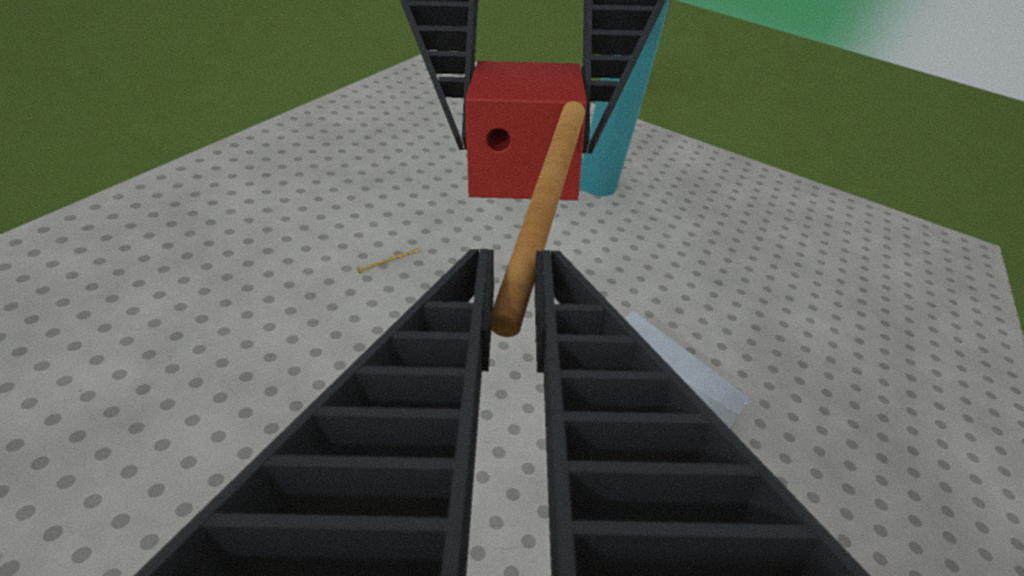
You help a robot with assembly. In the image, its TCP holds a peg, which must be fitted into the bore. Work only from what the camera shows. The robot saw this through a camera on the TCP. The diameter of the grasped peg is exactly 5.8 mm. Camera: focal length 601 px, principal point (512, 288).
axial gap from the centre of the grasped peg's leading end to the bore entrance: 0.0008 m
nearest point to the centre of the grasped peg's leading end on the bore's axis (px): (498, 141)
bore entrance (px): (498, 140)
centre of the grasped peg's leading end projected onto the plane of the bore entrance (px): (574, 109)
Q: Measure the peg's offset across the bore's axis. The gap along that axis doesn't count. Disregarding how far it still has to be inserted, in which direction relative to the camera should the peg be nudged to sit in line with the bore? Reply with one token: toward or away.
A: away
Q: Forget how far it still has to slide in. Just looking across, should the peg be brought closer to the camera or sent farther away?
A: farther away
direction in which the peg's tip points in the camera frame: [0.23, -0.70, 0.67]
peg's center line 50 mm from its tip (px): (533, 236)
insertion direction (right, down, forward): [0.04, -0.57, 0.82]
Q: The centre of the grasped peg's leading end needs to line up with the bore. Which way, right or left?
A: left
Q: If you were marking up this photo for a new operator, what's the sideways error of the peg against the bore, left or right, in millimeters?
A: Right, 19.5 mm
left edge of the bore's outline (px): (486, 140)
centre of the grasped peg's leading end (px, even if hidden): (574, 110)
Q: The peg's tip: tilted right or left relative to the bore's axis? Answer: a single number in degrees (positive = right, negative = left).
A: +11
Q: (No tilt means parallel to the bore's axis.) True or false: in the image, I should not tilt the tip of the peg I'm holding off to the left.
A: False
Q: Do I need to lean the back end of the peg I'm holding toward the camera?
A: Yes.
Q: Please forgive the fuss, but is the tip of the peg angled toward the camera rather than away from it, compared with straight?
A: Yes
